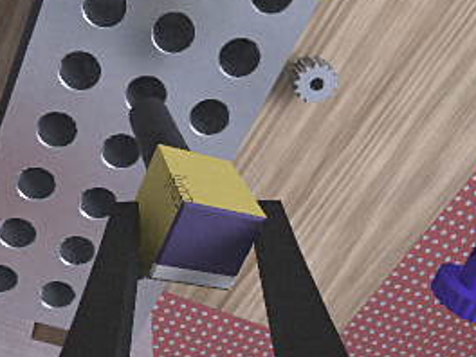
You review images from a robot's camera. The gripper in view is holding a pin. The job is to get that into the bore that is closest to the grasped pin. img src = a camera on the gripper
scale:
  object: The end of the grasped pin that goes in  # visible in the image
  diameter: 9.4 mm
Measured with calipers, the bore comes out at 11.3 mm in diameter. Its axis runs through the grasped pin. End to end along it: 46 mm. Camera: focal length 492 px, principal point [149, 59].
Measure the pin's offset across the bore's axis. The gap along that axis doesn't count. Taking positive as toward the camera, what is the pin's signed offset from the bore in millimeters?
+4.8 mm

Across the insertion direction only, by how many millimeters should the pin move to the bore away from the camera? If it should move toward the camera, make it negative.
+4.8 mm

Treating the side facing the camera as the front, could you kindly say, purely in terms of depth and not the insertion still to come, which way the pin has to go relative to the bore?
Toward the back

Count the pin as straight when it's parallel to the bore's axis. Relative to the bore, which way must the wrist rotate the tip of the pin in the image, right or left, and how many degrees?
Right, 10 degrees

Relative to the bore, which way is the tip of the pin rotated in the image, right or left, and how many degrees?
Left, 10 degrees

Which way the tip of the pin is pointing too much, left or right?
It points too much to the left.
